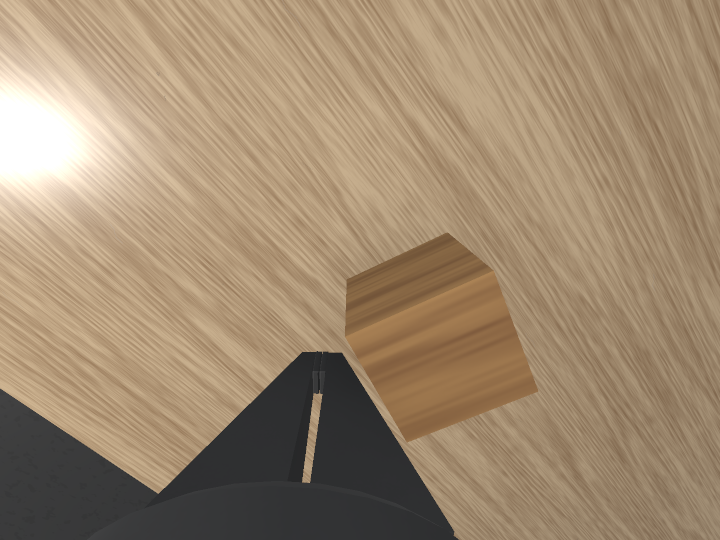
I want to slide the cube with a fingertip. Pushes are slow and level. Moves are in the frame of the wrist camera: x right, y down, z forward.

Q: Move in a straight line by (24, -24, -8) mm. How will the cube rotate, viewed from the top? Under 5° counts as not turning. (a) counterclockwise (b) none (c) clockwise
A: c

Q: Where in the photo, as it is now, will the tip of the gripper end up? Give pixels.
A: (378, 305)
